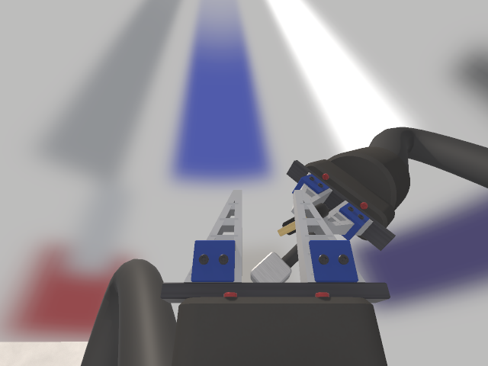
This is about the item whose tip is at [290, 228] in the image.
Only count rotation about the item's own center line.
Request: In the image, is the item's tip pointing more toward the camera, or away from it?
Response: Toward
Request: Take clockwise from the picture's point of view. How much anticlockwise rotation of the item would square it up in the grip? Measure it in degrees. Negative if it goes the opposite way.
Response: 23.1
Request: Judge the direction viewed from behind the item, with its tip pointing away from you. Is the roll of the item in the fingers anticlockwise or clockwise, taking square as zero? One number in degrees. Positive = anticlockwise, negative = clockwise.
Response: 23.1
